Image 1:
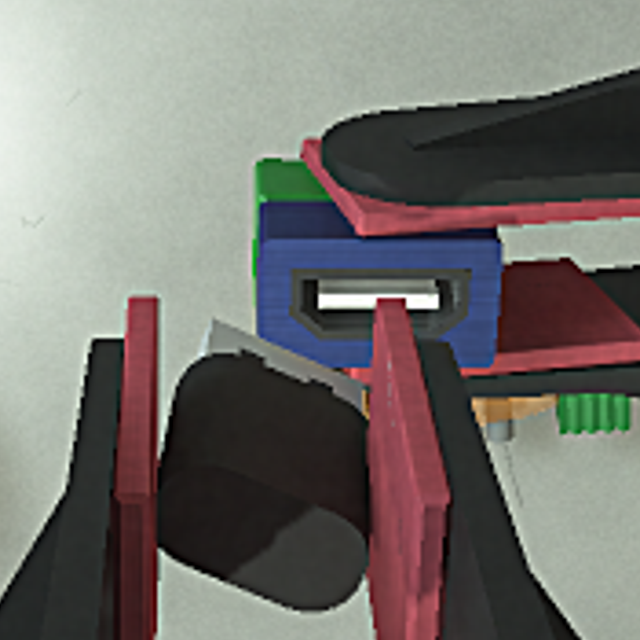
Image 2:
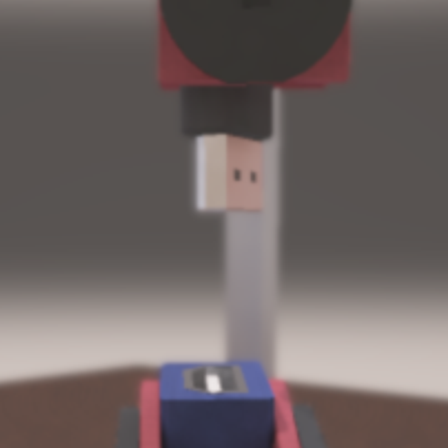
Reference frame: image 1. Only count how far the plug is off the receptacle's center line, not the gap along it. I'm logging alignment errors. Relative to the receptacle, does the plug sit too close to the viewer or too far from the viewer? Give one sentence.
It sits too close to the viewer.
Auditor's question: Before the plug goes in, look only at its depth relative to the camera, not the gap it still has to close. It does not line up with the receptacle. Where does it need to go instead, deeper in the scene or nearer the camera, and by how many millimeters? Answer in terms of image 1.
Deeper in the scene, 4 mm
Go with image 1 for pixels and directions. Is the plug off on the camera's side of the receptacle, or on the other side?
the camera's side
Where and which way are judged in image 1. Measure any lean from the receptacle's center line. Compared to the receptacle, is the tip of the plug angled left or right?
Right.
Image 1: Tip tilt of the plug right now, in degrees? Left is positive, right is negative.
-5°
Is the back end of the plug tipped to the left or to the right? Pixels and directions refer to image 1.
left
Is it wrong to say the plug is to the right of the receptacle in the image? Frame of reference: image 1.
Yes
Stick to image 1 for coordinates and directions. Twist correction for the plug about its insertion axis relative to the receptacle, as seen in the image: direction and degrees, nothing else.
counterclockwise 23°
